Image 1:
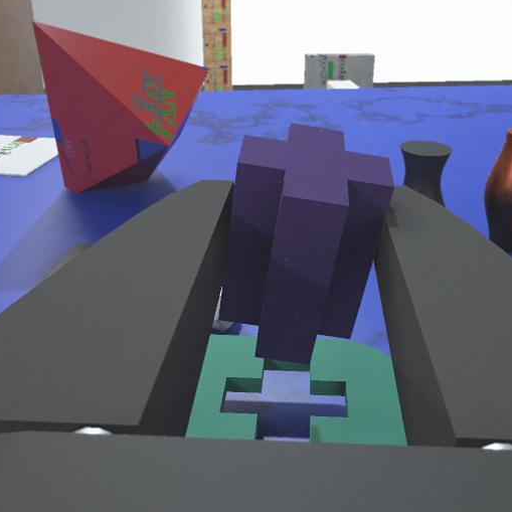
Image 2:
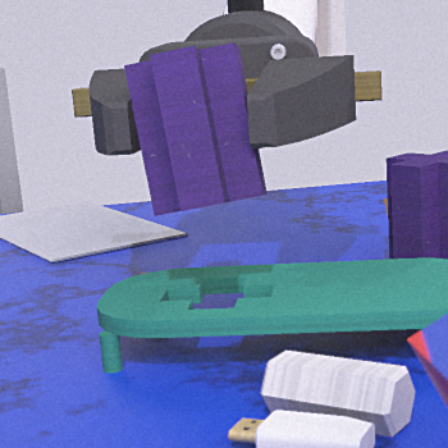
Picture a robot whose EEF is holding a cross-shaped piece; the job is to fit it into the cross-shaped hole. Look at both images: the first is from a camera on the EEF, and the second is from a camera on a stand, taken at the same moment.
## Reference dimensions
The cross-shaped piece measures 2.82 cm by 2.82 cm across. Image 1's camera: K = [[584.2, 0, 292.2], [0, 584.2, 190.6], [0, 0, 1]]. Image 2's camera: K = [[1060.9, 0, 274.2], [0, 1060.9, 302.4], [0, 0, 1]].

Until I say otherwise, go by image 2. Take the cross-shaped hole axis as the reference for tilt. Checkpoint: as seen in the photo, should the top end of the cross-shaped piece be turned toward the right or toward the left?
right
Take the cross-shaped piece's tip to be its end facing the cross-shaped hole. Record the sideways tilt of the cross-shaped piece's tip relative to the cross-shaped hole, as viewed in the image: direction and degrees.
Right, 6°
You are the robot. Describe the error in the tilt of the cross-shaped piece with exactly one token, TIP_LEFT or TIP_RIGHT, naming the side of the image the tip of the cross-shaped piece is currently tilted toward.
TIP_RIGHT
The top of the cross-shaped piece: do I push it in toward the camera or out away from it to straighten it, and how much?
In toward the camera, 11 degrees
